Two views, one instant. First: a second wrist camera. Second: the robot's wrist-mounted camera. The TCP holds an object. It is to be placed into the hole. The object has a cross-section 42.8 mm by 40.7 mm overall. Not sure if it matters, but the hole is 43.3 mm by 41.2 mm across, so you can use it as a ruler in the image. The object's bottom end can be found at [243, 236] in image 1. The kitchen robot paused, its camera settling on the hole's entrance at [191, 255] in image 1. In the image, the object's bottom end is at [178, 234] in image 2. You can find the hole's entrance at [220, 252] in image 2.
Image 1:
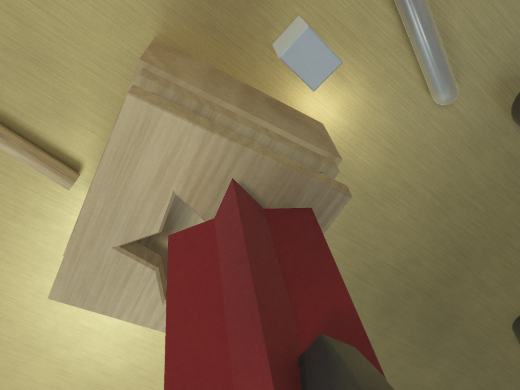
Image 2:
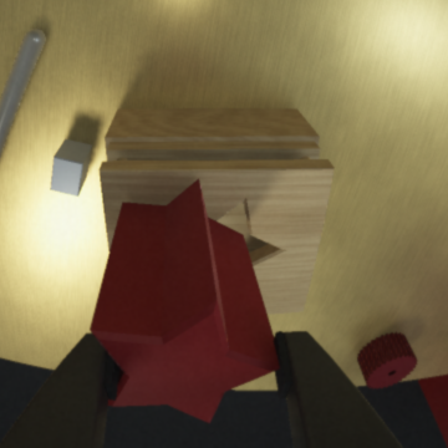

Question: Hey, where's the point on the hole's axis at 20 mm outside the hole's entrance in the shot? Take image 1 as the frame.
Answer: [187, 302]
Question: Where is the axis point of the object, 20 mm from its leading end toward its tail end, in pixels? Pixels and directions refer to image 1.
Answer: [252, 285]
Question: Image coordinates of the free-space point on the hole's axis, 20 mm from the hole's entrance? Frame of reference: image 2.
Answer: [225, 290]
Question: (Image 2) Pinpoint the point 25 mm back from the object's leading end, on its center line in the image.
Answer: [178, 277]
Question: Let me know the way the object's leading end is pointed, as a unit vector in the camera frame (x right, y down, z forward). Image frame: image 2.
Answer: [-0.03, -0.31, 0.95]
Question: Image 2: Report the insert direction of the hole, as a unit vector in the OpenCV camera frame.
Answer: [-0.01, -0.41, 0.91]
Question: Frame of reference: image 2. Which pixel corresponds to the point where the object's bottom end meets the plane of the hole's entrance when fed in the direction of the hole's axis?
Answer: [178, 230]
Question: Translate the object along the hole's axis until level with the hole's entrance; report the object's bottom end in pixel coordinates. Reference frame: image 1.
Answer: [243, 231]
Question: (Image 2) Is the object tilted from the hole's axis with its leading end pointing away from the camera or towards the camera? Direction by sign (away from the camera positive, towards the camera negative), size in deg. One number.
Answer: 6.0
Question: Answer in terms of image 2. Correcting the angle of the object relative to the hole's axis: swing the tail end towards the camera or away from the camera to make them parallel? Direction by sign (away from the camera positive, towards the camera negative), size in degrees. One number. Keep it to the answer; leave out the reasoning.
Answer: 6.0
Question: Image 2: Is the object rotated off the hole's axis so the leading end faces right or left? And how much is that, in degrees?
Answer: 1.3° left
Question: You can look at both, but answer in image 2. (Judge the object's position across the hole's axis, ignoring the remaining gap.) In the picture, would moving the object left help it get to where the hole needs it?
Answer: No
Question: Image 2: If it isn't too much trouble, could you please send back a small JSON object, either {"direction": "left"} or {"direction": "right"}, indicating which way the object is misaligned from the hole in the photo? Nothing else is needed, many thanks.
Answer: {"direction": "left"}
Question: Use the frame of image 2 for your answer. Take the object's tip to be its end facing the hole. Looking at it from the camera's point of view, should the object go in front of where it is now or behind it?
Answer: behind
